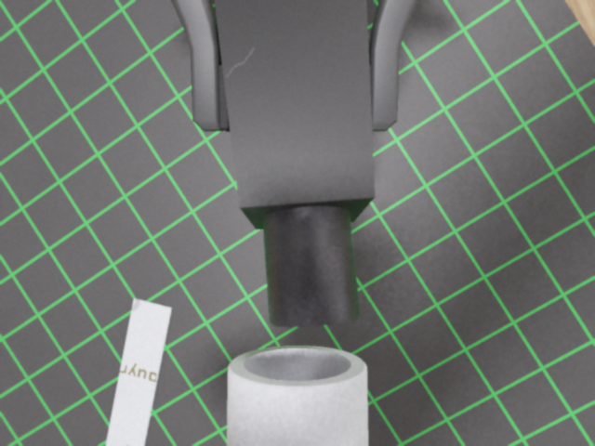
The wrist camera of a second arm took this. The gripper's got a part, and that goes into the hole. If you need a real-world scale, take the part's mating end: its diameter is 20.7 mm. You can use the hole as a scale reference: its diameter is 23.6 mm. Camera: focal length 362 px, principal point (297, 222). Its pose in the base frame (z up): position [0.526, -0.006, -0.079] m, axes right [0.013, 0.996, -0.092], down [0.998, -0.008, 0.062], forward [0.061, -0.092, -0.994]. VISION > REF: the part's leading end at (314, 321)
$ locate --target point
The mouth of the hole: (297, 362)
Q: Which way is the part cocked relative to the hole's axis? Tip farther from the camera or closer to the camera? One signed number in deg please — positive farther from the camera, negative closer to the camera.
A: -4.9
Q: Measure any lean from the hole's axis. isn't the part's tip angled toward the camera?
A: yes
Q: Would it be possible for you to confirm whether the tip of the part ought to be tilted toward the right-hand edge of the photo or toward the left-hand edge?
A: It ought to be tilted toward the left-hand edge.
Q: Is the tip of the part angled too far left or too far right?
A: Too far right
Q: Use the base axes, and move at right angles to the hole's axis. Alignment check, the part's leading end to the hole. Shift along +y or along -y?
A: -y
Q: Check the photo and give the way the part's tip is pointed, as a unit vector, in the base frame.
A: [0.97, 0.09, 0.22]
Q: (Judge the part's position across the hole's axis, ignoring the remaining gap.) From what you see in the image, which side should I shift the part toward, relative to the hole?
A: The left
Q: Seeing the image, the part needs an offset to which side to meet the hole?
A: The left
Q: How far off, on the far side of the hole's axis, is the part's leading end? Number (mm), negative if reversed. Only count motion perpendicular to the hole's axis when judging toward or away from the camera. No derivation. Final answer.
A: +1
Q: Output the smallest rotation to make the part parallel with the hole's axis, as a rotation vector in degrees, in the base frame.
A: [1, 5, -5]
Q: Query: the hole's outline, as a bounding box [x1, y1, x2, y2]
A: [243, 348, 351, 380]
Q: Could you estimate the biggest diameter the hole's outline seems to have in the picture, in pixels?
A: 108
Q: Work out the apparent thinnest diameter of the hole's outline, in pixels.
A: 33
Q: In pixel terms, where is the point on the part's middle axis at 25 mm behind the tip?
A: (305, 213)
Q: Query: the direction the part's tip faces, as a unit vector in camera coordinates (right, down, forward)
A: [0.08, 0.98, -0.17]
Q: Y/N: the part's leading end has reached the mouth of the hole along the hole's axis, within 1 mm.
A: no
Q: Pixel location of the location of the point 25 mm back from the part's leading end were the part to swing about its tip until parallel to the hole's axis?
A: (314, 211)
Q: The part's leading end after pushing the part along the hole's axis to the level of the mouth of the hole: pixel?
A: (314, 360)
